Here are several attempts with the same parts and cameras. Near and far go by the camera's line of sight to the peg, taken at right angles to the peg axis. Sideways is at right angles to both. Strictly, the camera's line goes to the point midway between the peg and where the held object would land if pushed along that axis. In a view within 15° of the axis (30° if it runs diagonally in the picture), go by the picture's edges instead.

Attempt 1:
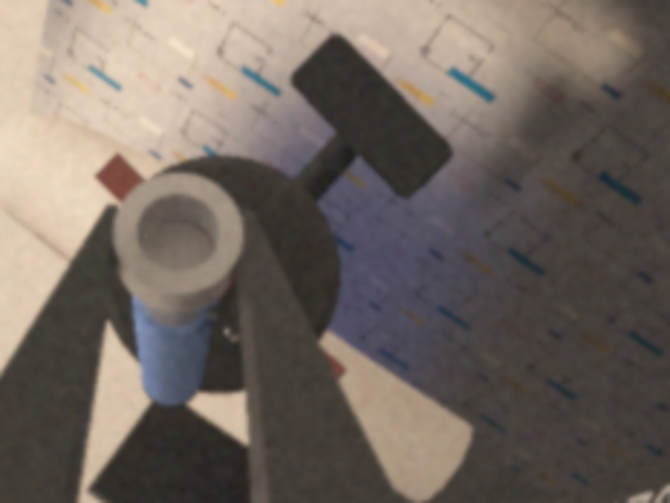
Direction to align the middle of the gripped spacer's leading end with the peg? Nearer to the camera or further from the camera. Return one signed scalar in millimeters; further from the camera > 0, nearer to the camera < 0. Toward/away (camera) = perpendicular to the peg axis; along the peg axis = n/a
0.0
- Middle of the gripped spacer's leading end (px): (177, 255)

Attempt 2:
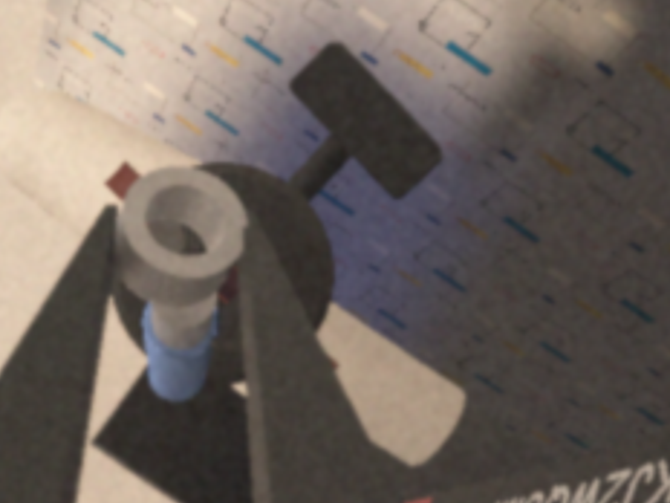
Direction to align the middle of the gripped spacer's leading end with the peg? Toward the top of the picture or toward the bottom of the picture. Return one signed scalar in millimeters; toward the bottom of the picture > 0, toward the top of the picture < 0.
2.3
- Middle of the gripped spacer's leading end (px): (170, 253)

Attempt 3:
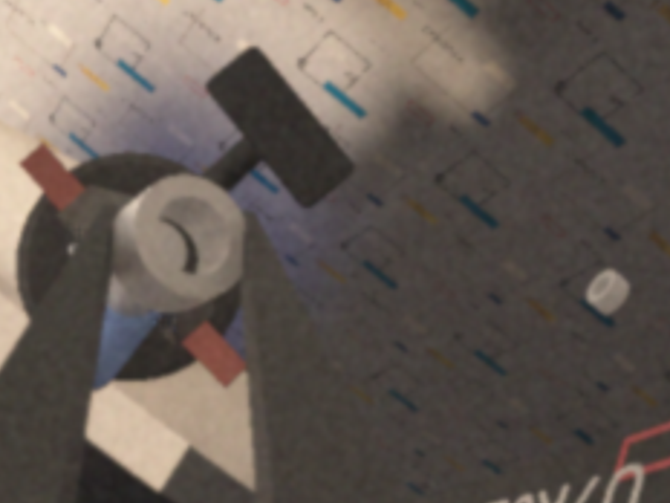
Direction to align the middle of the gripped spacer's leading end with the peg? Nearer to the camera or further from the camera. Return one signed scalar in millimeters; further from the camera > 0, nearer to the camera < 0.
4.1
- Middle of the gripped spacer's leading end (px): (163, 254)

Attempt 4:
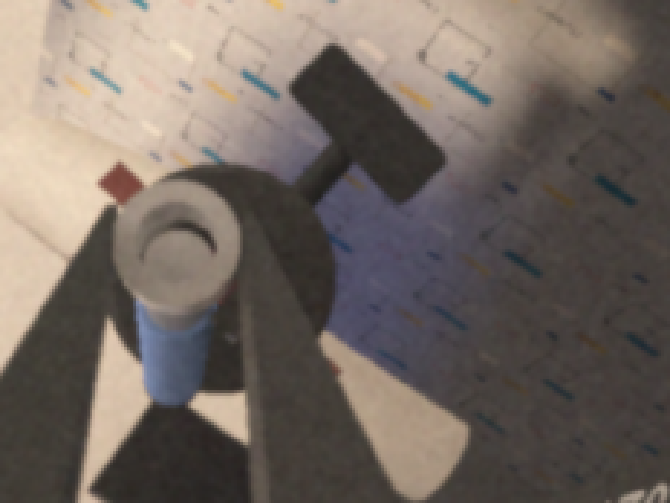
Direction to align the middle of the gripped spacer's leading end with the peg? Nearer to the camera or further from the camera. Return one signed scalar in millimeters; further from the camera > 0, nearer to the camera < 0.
1.5
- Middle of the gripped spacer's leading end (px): (179, 255)

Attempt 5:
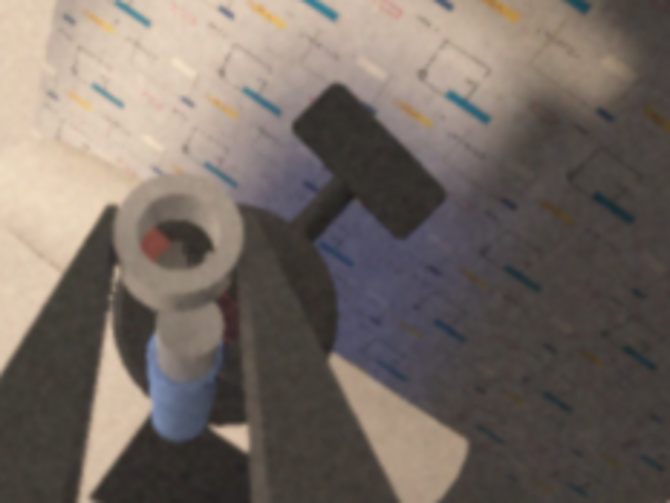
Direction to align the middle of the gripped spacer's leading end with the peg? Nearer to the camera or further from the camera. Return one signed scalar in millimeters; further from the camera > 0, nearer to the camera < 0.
-6.9
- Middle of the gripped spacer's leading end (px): (177, 255)

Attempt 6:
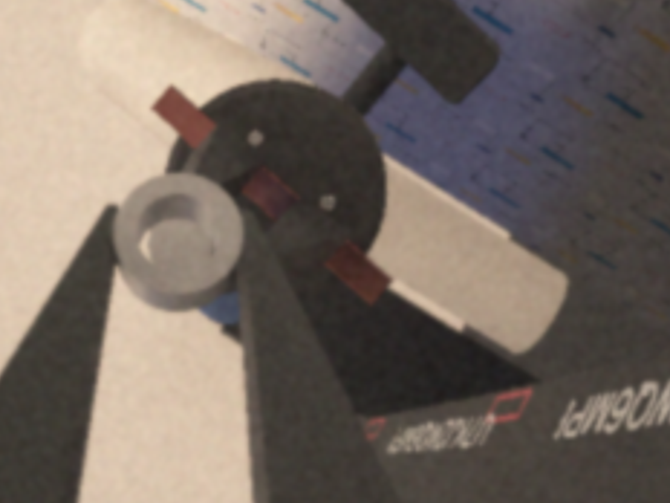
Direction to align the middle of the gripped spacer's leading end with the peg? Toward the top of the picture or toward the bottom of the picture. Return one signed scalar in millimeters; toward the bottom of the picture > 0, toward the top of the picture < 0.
-5.4
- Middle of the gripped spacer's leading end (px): (177, 255)

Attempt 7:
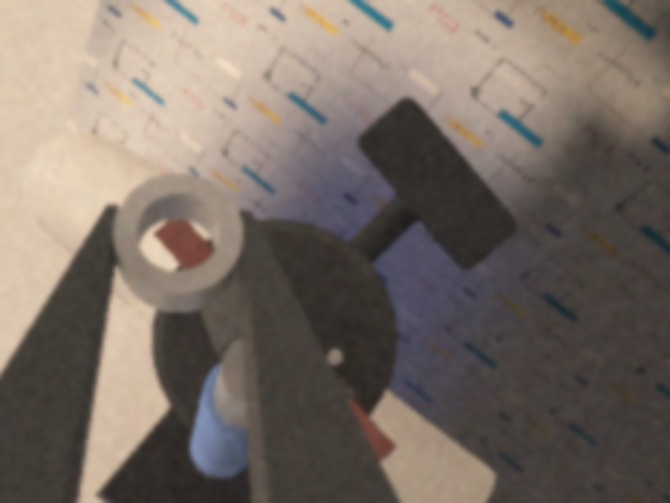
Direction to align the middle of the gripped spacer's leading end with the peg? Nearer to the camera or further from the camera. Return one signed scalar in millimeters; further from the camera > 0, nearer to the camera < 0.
-18.2
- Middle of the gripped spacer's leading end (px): (177, 255)

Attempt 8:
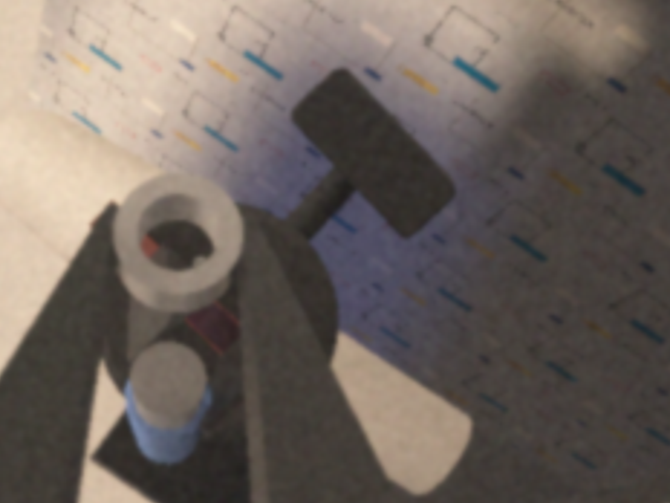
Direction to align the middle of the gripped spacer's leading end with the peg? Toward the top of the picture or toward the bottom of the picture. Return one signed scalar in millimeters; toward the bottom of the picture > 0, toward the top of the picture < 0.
22.6
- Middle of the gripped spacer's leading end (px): (177, 255)
